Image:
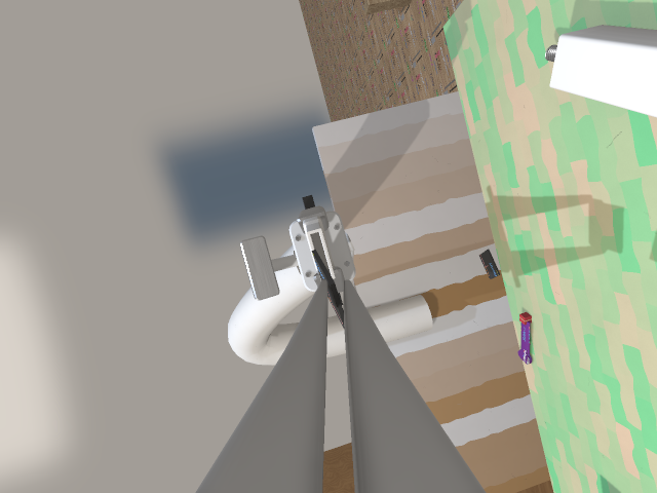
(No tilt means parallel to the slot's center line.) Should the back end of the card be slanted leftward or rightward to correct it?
It should be slanted leftward.

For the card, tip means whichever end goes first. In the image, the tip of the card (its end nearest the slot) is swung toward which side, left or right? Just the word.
left

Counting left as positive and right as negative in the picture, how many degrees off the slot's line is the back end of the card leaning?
-8.6°

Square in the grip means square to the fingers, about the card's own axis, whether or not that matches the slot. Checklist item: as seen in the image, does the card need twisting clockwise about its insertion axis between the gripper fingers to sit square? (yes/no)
Yes

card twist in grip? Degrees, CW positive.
-15.3°

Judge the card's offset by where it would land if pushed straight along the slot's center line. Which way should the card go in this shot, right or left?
It should go right.

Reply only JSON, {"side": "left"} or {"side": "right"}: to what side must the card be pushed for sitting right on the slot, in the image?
{"side": "right"}

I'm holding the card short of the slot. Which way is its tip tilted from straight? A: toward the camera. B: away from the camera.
A
